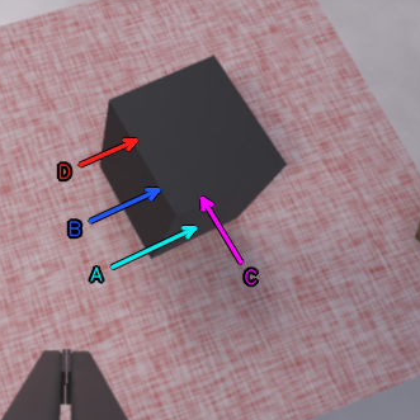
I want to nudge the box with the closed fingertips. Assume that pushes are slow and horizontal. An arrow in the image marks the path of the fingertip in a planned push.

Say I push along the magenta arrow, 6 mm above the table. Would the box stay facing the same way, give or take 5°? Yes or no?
No
